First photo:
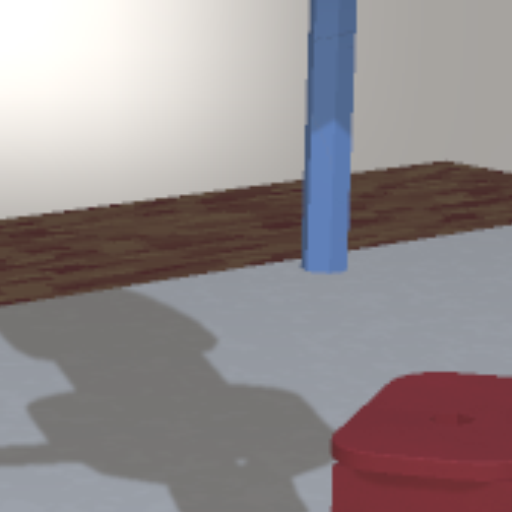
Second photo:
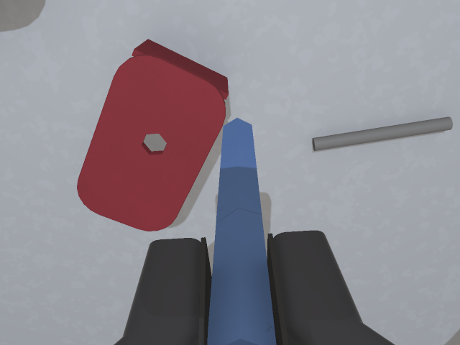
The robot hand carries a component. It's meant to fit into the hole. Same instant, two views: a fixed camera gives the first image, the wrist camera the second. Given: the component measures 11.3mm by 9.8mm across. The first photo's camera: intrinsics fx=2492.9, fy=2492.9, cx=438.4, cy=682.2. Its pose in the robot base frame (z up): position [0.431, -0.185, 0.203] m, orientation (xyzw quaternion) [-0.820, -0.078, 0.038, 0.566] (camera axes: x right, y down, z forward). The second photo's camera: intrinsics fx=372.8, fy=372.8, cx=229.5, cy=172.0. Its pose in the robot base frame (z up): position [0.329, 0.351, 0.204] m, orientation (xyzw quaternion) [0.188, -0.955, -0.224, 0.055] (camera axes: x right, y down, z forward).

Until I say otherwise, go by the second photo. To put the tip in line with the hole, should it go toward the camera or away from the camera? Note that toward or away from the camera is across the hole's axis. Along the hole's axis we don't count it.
Away

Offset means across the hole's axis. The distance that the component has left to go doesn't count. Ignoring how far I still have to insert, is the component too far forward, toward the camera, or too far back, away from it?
It's too far forward.

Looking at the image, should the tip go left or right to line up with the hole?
Left

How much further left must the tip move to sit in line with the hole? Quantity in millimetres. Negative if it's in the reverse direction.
31.5

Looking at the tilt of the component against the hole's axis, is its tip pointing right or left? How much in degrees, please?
1 degree right

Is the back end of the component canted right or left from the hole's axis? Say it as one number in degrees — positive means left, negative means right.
1

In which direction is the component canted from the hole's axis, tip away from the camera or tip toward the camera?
Toward

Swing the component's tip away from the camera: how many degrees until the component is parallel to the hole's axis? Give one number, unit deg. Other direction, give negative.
2
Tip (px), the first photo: x=323, y=269
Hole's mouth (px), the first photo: x=452, y=419
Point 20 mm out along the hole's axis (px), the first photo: x=454, y=342
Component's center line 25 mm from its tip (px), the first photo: x=327, y=162
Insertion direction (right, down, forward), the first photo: [-0.03, 0.93, 0.36]
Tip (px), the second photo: x=237, y=133
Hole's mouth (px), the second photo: x=154, y=144
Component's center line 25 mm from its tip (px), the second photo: x=238, y=166
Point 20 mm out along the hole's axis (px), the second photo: x=146, y=162
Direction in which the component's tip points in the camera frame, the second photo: [0.01, -0.48, 0.88]
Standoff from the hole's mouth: 43.6 mm
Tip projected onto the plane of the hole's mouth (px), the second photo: x=234, y=98
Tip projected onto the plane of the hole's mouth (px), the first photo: x=321, y=447
